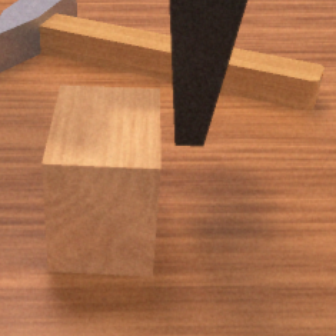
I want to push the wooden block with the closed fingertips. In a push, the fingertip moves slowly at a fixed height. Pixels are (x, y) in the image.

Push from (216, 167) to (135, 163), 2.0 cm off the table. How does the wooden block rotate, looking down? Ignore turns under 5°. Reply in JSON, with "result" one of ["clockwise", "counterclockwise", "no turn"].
{"result": "counterclockwise"}
